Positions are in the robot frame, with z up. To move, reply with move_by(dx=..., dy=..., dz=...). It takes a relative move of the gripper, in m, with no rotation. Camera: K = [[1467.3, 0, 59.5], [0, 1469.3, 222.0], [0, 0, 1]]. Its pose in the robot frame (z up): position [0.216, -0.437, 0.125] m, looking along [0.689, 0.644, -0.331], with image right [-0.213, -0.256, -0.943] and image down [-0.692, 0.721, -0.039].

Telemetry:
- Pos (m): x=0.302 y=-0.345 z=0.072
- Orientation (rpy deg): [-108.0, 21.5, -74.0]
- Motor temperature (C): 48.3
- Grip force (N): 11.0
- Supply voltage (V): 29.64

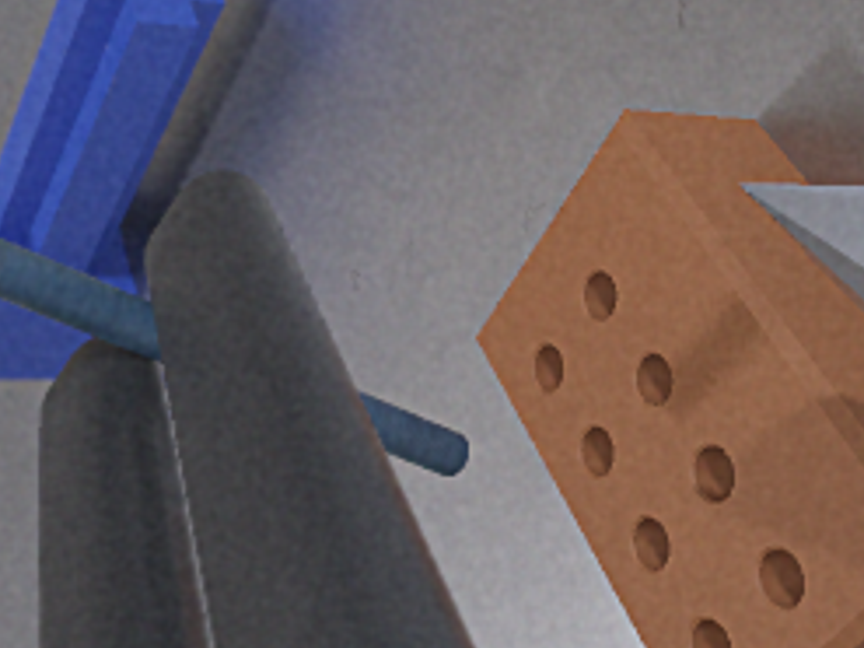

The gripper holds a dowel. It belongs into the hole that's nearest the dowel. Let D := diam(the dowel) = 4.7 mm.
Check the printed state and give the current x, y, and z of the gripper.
x=0.302 y=-0.345 z=0.072
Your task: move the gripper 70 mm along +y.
move_by(dx=0.000, dy=0.070, dz=0.000)
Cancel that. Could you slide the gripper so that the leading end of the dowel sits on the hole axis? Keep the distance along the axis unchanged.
move_by(dx=0.000, dy=0.000, dz=0.000)
